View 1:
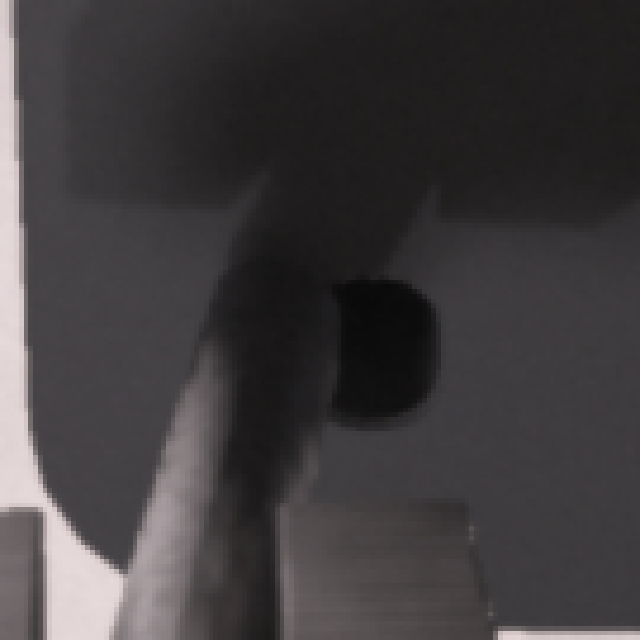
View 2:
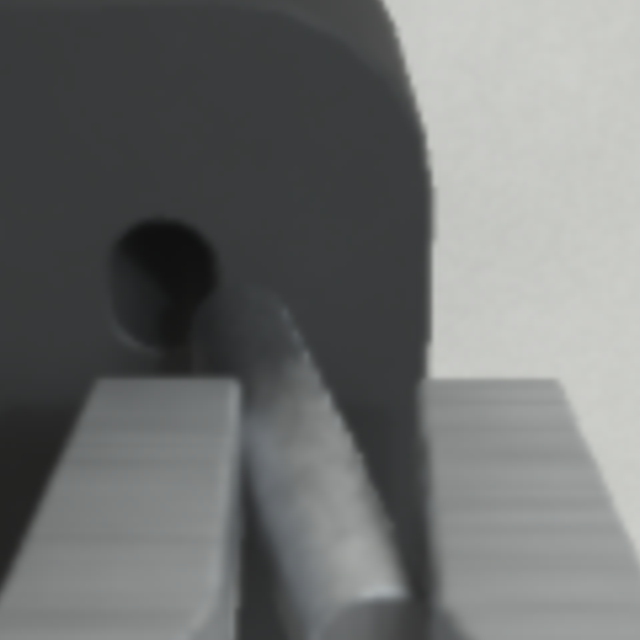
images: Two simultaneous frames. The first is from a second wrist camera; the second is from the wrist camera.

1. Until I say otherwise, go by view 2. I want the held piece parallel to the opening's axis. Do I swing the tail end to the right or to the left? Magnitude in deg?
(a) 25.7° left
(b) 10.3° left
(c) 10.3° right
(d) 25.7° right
b
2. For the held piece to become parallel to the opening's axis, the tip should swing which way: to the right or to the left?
right
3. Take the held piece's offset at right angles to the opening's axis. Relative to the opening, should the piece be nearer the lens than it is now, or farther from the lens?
Nearer
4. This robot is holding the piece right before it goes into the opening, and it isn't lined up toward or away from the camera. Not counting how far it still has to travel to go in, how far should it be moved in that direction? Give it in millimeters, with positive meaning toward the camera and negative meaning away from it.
+3 mm
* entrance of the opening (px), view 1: (372, 355)
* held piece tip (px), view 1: (275, 328)
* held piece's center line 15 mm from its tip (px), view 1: (204, 600)
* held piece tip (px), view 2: (240, 344)
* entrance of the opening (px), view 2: (162, 288)
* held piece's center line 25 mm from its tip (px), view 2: (339, 580)
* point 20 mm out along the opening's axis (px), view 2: (153, 464)
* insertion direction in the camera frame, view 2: [-0.06, -0.53, 0.84]
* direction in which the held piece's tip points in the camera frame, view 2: [-0.23, -0.52, 0.82]
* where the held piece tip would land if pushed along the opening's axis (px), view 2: (239, 331)
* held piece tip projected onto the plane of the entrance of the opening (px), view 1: (276, 302)
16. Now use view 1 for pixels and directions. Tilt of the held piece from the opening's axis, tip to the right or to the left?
right
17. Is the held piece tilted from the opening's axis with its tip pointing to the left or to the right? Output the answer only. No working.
right
